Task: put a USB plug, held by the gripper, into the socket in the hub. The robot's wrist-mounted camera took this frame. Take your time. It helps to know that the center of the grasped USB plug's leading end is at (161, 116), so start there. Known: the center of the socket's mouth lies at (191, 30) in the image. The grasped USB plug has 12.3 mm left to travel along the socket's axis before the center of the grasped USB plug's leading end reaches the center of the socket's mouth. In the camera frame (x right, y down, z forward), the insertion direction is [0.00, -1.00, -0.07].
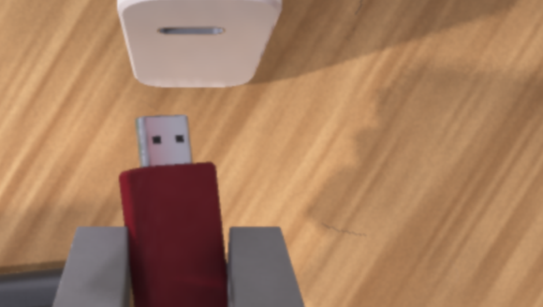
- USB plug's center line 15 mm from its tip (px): (173, 224)
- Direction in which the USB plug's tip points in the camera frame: [-0.11, -0.99, -0.10]
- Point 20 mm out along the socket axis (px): (190, 173)
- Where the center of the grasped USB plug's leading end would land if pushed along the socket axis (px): (161, 26)
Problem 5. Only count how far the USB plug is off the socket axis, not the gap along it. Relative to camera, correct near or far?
Far
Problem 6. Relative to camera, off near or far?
Near
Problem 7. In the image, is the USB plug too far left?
Yes
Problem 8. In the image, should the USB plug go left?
No
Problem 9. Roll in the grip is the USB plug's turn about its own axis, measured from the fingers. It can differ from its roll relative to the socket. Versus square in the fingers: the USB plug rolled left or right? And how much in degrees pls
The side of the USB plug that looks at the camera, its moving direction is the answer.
30° right
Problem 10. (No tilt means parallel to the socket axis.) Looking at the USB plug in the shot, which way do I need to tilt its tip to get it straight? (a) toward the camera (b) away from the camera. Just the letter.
b
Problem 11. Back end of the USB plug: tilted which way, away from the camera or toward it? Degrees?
Away from the camera, 2°
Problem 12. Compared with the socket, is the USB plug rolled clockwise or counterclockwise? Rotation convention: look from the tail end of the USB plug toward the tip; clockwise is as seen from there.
Clockwise
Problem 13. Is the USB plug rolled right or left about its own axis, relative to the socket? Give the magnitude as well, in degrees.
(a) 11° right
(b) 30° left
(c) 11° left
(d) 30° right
d
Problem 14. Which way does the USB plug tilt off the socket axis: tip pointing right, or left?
Left
